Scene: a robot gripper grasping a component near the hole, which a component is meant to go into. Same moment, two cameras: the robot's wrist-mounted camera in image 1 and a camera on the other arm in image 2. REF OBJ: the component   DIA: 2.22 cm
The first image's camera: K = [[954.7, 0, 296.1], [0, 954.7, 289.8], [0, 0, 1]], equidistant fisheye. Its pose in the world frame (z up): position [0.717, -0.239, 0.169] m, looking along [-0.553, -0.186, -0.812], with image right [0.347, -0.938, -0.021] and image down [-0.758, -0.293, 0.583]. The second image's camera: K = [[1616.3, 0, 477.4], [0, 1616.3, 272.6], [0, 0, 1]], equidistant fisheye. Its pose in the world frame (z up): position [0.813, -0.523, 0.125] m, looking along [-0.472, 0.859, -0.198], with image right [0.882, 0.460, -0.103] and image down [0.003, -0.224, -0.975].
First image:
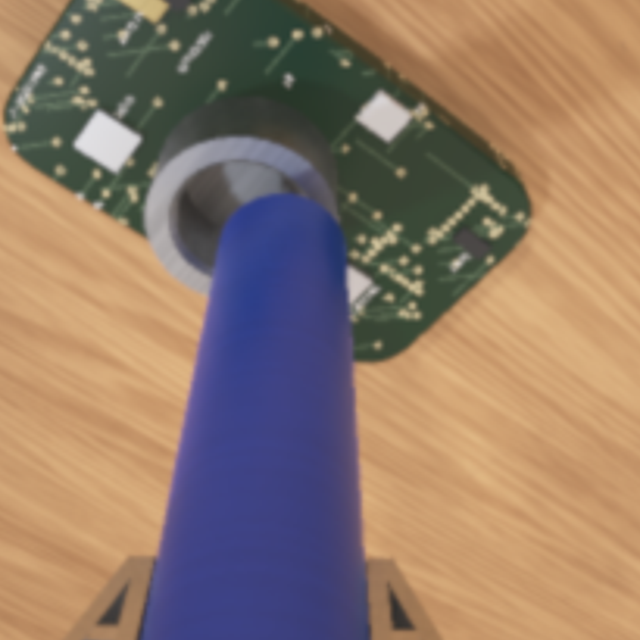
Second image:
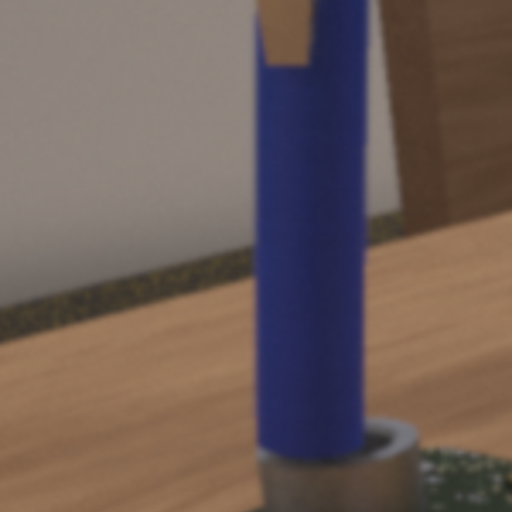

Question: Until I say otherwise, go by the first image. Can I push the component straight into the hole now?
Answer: No. Swing the component's rear end 8° farther from the camera, pivoting on its tip. Move the component 7.7 mm left and 2.9 mm closer to the camera. Then guide it straight in.
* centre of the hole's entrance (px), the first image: (241, 224)
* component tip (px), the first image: (282, 252)
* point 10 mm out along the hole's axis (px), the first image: (237, 256)
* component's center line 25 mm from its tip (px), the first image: (277, 324)
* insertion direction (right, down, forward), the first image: [0.02, -0.58, 0.81]
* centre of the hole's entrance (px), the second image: (336, 442)
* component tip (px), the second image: (309, 440)
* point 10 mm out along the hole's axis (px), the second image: (330, 396)
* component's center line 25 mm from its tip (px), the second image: (309, 321)
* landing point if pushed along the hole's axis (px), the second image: (311, 454)
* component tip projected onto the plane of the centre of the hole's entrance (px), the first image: (283, 242)
